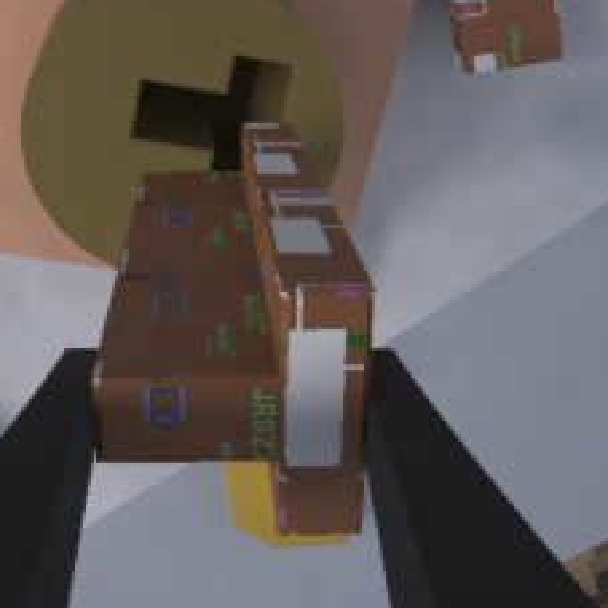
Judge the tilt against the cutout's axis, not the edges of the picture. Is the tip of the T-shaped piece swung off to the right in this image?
Yes.
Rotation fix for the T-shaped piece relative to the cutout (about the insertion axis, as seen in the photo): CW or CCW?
CW
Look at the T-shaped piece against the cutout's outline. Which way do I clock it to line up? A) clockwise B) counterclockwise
A
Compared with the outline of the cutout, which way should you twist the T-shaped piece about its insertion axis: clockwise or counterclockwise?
Twist it clockwise.
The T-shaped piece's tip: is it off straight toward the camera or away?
Away, by 9°.
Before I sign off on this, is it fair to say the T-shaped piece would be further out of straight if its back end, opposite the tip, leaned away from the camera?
No
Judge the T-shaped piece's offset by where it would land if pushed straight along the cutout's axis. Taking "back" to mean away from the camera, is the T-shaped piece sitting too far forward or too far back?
too far back
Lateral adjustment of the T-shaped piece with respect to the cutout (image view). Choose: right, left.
Right
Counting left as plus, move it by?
-2 mm
